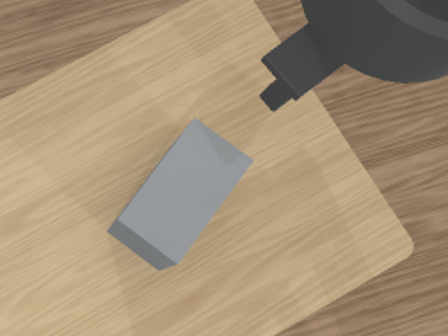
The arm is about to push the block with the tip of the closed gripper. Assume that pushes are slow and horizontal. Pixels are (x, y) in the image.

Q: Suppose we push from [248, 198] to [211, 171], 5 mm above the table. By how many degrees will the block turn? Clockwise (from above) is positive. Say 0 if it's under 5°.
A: -22
